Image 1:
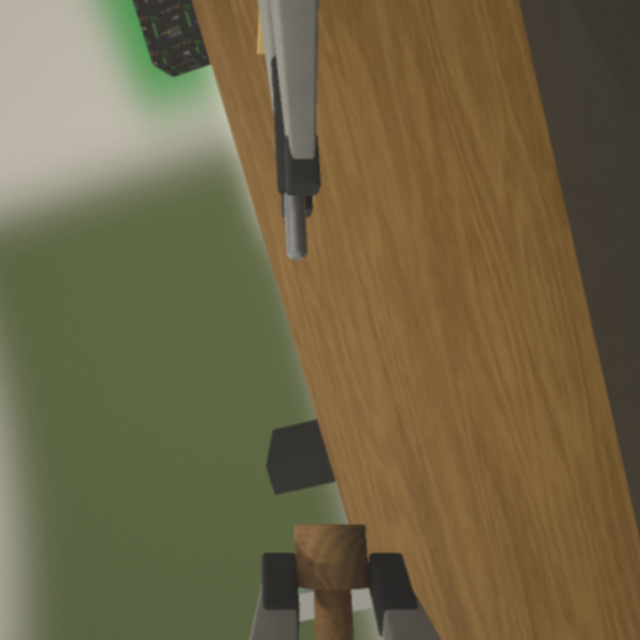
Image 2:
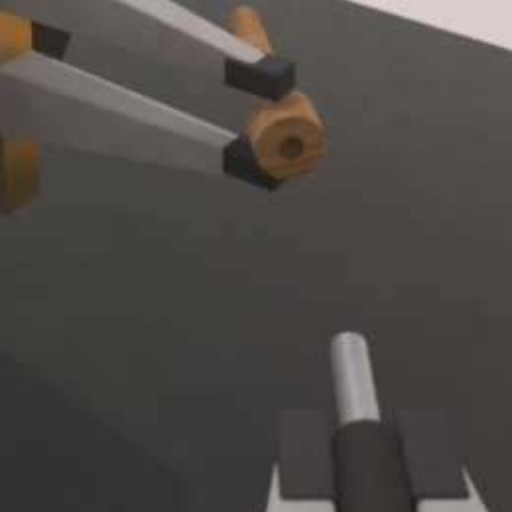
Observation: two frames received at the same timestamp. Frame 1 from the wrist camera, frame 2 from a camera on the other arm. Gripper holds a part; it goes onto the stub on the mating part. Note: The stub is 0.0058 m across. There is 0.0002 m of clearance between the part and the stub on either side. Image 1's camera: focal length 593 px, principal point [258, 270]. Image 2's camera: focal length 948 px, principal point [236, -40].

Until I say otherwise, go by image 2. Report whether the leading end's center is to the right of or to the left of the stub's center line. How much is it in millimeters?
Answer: 5.5 mm left
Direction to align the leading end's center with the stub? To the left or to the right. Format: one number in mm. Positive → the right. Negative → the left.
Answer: +5.5
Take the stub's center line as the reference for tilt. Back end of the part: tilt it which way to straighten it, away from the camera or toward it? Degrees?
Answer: Away from the camera, 3.5°
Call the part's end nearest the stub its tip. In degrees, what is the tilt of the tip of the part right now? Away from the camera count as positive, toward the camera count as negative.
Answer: +3.5°
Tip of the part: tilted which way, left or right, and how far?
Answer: 7.8° to the right
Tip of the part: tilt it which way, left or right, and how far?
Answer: 7.8° to the left
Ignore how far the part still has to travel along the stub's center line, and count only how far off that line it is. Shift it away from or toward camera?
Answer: Toward
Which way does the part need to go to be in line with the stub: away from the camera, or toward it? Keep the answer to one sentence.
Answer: It needs to go toward the camera.
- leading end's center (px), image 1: [329, 524]
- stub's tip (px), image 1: [297, 258]
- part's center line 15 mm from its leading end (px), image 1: [332, 596]
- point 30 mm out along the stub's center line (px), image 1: [303, 368]
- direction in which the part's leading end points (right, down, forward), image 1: [0.00, -0.92, 0.40]
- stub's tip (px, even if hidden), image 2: [347, 342]
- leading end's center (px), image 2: [291, 148]
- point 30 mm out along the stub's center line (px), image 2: [329, 231]
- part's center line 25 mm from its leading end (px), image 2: [271, 94]
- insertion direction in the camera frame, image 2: [0.00, 0.32, -0.95]
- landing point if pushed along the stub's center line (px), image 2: [315, 360]
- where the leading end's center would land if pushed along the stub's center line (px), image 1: [312, 252]
